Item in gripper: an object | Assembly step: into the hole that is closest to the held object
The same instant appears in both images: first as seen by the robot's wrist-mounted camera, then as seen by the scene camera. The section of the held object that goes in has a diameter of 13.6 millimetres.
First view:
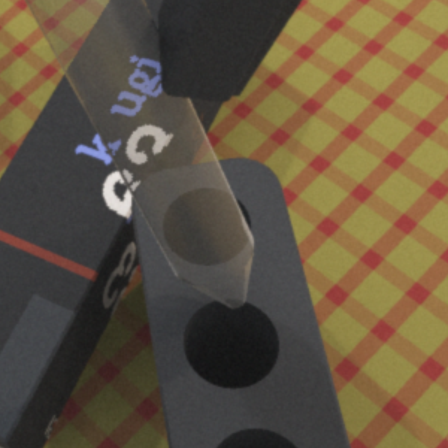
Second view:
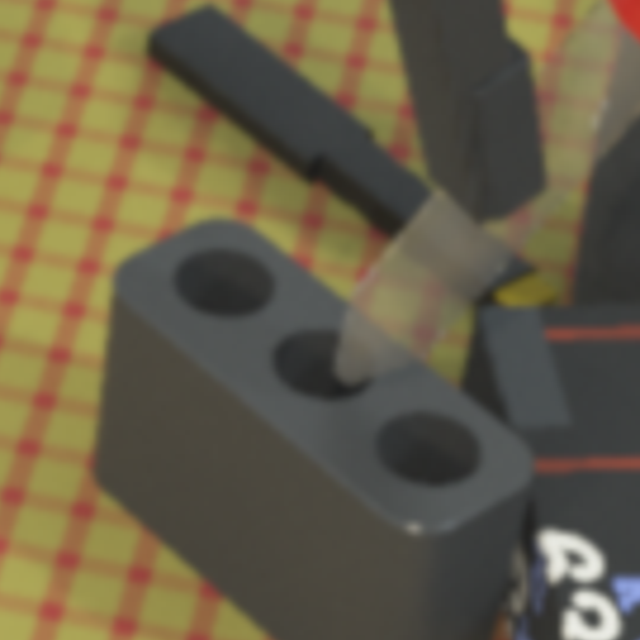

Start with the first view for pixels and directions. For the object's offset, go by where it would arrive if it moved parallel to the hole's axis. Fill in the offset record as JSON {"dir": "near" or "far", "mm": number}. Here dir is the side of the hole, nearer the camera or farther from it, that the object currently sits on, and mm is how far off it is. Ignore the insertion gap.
{"dir": "far", "mm": 6.2}

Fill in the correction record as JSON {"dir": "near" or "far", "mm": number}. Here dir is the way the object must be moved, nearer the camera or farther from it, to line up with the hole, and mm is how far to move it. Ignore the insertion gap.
{"dir": "near", "mm": 6.2}

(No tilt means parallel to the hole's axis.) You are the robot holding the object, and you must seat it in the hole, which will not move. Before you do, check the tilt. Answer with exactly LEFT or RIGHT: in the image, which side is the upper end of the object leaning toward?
LEFT

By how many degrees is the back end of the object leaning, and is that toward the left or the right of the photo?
17.2°, toward the left.

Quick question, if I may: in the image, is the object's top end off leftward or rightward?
It is off 17.2° leftward.

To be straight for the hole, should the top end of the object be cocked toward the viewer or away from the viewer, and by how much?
Toward the viewer, 16.7°

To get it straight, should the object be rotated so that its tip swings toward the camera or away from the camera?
Away from the camera

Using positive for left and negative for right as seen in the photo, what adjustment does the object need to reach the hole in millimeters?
+0.9 mm
